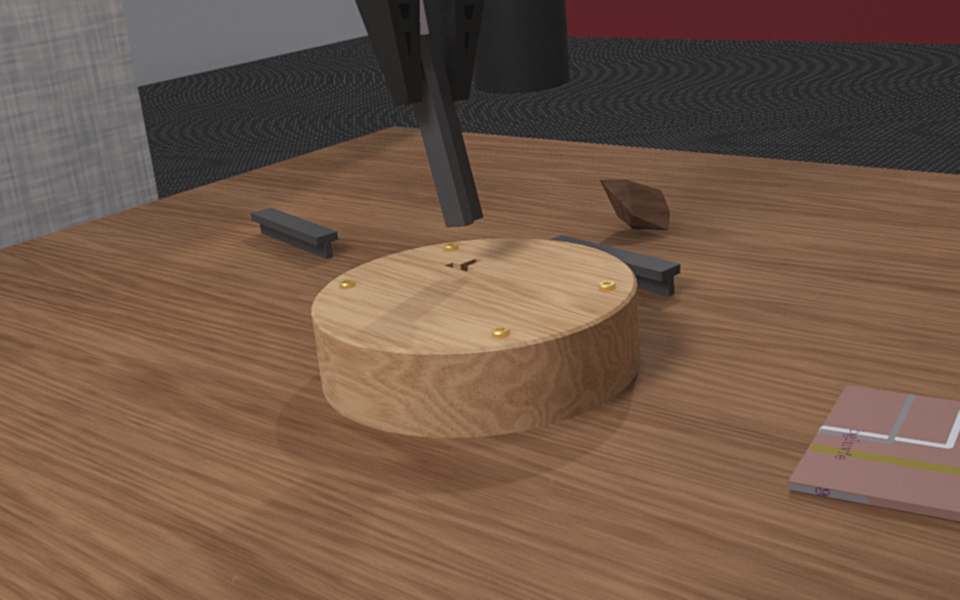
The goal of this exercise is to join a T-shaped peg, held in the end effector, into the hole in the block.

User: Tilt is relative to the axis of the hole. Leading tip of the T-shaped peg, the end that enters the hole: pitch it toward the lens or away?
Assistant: Away
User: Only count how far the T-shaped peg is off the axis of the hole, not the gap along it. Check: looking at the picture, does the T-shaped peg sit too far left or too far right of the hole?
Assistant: Too far right
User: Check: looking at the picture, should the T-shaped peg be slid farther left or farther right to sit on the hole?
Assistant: Farther left
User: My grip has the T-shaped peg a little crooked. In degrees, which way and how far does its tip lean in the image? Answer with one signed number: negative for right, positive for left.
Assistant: -9°
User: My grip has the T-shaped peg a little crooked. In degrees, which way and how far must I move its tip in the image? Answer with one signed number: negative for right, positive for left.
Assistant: 9°
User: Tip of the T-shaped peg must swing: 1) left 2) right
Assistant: 1
